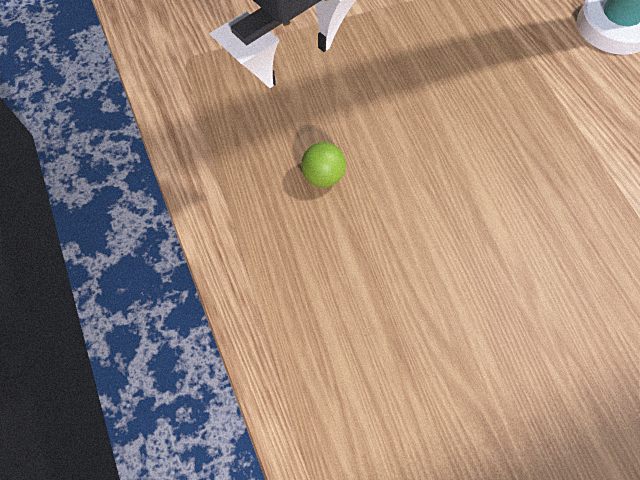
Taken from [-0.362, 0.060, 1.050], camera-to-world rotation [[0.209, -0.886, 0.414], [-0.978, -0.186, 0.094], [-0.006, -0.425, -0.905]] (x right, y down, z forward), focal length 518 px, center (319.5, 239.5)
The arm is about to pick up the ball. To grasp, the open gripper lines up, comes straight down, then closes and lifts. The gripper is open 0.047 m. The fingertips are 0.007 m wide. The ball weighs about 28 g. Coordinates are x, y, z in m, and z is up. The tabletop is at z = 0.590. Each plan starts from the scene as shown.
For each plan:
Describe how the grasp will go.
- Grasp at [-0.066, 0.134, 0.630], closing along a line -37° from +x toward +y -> The fingers miss it, and close on air.
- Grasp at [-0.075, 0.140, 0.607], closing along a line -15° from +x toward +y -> A finger catches its edge, and pushes it aside.
